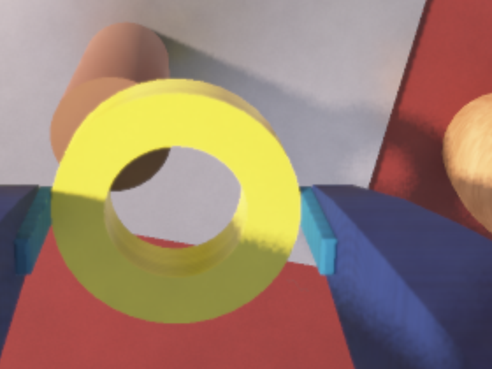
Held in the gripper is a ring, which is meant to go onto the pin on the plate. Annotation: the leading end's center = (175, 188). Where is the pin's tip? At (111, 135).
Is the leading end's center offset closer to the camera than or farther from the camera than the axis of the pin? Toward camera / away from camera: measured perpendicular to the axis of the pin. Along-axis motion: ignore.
farther
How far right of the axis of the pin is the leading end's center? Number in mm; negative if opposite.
+11
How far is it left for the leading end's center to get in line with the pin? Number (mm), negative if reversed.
+11
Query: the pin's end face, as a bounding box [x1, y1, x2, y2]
[49, 77, 172, 191]
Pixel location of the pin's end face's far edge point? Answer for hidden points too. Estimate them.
(108, 191)
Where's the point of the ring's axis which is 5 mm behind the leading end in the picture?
(175, 203)
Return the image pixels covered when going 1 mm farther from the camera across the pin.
5.6
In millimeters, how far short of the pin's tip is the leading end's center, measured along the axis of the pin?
2 mm
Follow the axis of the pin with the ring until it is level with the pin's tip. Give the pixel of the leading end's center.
(175, 182)
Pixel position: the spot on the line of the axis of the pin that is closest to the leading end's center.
(110, 141)
